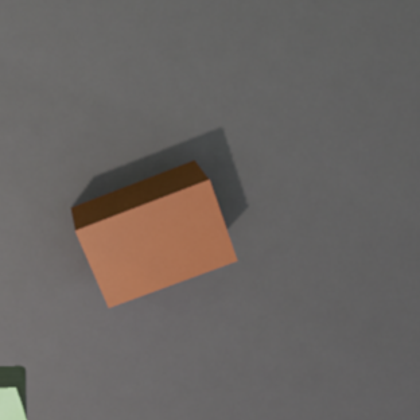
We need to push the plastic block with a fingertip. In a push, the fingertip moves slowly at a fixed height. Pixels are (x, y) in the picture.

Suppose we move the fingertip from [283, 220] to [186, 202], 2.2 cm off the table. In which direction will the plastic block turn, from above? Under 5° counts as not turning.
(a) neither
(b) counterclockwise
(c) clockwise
b
